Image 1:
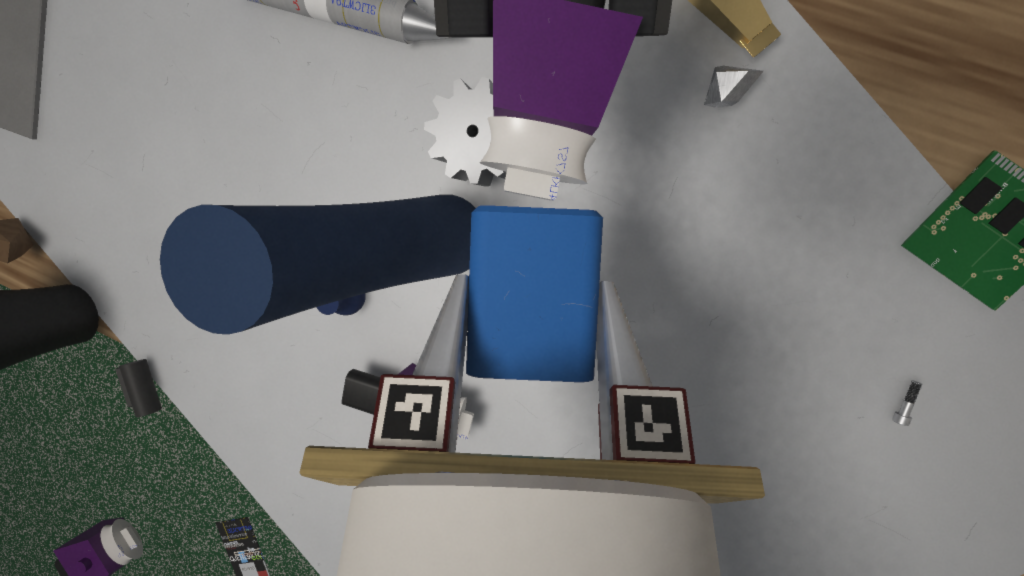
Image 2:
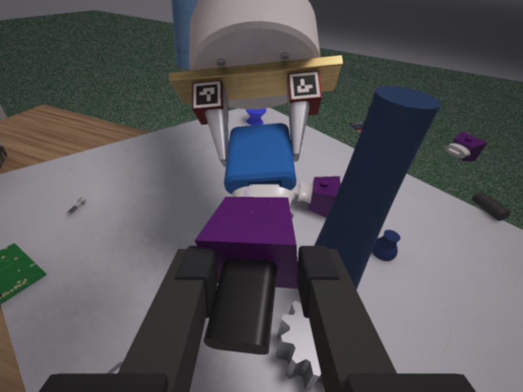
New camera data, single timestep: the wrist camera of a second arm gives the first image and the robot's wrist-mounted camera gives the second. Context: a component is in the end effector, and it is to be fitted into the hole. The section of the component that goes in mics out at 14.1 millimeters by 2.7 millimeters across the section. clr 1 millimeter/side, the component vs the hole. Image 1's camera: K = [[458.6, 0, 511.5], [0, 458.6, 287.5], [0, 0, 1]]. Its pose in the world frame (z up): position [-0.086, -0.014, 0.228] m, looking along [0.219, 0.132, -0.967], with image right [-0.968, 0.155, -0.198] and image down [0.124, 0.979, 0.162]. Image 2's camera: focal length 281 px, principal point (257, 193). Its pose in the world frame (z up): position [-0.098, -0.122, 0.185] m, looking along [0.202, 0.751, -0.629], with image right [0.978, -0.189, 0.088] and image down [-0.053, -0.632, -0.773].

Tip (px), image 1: (529, 195)
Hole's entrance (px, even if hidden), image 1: (528, 208)
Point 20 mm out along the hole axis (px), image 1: (531, 133)
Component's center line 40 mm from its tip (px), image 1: (558, 42)
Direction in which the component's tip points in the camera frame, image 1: [-0.19, 0.98, 0.07]
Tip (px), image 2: (264, 186)
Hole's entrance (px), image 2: (265, 184)
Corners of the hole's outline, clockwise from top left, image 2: (248, 182), (281, 179), (281, 186), (249, 189)
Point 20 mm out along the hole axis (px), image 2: (266, 215)
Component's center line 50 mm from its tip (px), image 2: (247, 285)
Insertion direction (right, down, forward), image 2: [0.00, -0.70, 0.71]
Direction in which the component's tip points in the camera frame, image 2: [0.14, -0.71, 0.69]
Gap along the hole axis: 3.2 mm
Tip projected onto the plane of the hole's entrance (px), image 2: (264, 182)
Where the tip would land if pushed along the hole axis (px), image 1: (528, 208)
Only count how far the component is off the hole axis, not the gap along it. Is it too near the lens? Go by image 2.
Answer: Yes
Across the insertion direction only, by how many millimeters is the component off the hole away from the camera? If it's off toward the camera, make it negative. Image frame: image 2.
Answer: -1.7 mm
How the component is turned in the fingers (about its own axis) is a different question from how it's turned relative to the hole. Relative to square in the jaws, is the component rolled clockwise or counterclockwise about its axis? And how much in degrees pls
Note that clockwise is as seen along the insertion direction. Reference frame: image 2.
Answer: Counterclockwise, 8 degrees
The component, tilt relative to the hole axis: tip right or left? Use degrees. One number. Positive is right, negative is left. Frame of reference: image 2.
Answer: 8
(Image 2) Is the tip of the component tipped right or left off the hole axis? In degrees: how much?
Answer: Right, 8 degrees
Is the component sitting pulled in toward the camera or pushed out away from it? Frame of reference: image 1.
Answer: Pulled in toward the camera, 1.8 mm.
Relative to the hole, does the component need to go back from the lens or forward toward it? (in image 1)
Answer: Back from the lens, 1.8 mm.
